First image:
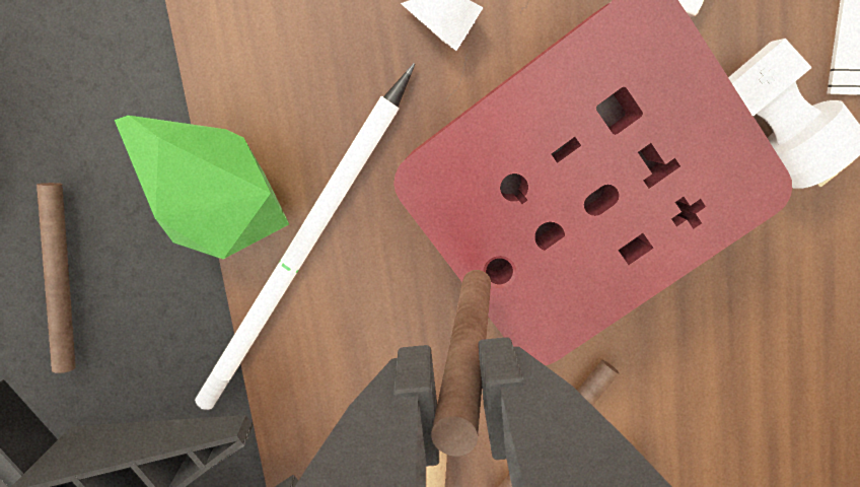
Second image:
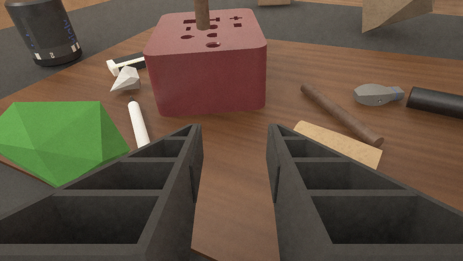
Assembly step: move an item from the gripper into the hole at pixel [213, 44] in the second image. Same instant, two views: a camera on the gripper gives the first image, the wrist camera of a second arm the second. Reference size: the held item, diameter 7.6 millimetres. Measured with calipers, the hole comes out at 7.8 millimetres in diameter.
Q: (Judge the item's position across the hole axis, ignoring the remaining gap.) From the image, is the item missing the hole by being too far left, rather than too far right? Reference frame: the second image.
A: Yes
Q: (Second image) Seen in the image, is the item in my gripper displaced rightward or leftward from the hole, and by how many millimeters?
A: Leftward, 4.6 mm
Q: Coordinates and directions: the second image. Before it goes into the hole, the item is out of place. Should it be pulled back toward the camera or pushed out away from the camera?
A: Pushed out
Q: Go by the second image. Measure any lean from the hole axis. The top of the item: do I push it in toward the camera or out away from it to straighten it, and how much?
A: Out away from the camera, 8.2 degrees
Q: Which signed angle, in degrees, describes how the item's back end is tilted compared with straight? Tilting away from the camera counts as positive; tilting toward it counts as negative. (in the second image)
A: -8.2°
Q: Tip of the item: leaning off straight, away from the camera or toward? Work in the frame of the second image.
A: Away
